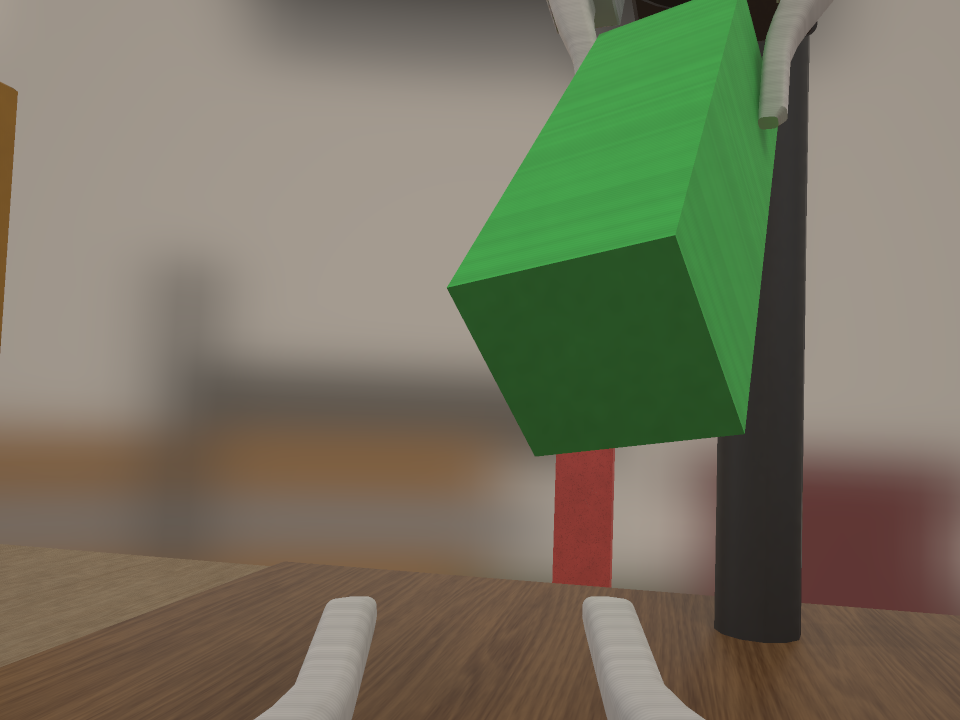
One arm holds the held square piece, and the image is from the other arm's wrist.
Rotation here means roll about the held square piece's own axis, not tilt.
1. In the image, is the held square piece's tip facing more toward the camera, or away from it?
toward

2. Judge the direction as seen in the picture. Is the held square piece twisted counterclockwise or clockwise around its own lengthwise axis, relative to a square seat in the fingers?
counterclockwise
